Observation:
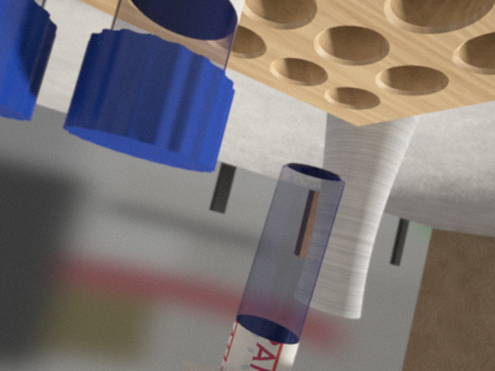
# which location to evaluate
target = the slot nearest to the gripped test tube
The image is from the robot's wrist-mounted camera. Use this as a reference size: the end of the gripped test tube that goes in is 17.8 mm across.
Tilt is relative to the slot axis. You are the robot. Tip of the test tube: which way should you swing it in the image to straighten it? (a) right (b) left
b
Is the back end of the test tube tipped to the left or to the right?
left
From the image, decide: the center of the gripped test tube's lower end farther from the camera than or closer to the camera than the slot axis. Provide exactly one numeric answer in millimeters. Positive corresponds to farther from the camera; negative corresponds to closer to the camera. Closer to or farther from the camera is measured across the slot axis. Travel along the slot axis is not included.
-2.7
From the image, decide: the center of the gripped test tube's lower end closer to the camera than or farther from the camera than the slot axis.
closer
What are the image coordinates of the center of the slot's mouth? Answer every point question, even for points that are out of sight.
(350, 47)
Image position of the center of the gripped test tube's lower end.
(314, 172)
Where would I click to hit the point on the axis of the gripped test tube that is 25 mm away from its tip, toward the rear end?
(288, 258)
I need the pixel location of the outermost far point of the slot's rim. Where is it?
(346, 63)
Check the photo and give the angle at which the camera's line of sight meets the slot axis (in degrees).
60
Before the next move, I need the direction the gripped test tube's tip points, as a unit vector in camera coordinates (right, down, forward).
[0.30, -0.95, 0.06]
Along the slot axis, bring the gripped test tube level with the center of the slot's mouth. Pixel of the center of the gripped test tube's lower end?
(345, 41)
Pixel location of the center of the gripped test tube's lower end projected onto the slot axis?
(319, 175)
